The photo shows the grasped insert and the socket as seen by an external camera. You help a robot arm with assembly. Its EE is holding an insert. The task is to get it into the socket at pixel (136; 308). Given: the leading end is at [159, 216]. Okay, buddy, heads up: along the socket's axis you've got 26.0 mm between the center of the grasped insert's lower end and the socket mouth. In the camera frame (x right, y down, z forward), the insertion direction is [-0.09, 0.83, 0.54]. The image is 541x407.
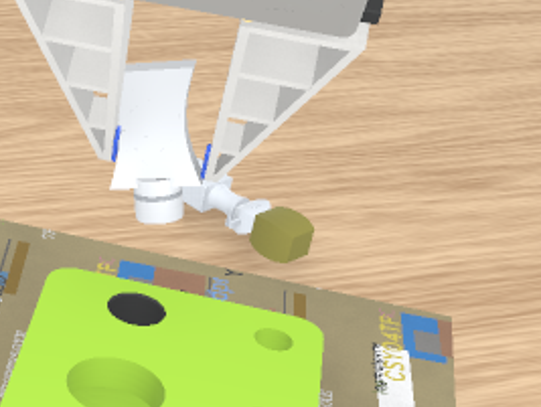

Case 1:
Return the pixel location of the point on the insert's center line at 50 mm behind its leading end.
[148, 71]

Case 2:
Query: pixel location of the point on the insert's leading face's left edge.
[137, 217]

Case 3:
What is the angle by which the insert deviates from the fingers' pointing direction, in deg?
46°

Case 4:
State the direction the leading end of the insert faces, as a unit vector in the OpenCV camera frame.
[0.13, 0.93, 0.33]

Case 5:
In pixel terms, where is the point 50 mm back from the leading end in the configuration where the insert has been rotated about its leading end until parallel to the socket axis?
[187, 82]

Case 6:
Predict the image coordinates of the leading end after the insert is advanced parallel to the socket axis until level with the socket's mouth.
[146, 281]

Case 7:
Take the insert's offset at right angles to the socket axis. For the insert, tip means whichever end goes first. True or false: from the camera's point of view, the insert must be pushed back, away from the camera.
False

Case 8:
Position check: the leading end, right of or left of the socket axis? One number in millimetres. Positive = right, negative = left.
1.4

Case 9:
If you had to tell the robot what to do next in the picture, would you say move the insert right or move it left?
I'd say move it left.

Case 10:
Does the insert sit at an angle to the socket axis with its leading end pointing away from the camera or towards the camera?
towards

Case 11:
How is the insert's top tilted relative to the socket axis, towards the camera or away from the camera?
away

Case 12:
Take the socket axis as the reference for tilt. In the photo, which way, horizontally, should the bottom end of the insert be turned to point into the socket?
Left

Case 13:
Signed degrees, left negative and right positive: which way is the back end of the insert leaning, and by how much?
-15°
